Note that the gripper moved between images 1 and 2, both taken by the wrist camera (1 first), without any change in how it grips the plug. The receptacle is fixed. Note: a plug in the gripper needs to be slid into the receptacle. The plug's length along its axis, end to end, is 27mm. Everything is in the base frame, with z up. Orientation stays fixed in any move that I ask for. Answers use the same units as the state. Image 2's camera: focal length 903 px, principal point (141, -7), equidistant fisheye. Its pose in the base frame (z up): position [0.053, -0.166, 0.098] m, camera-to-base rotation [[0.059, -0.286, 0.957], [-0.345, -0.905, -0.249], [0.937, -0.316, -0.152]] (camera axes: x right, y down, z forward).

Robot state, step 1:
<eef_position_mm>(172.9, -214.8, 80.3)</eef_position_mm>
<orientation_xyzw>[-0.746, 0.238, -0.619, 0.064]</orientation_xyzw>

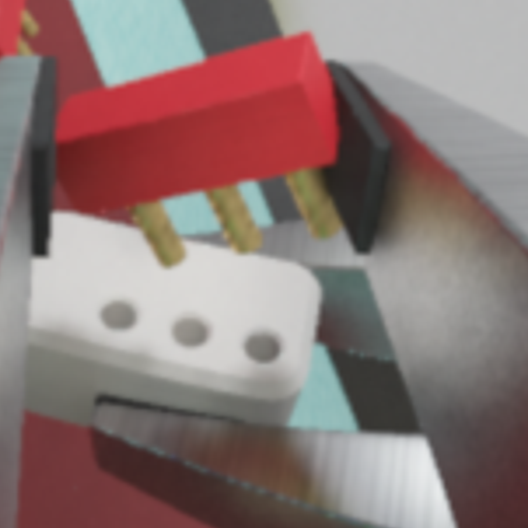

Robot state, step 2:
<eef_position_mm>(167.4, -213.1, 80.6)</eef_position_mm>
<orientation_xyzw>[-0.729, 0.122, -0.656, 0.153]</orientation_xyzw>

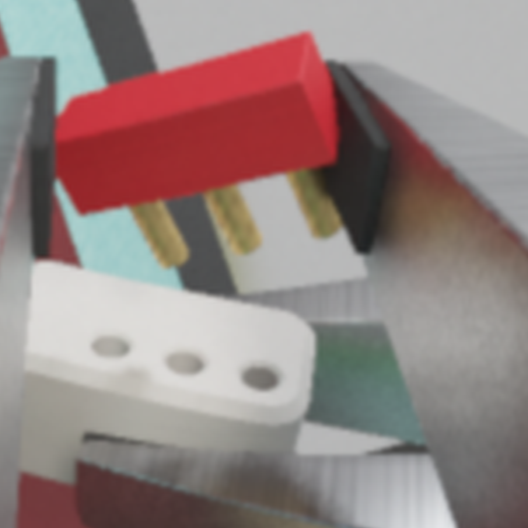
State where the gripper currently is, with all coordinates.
(167.4, -213.1, 80.6)
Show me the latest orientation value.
[-0.729, 0.122, -0.656, 0.153]
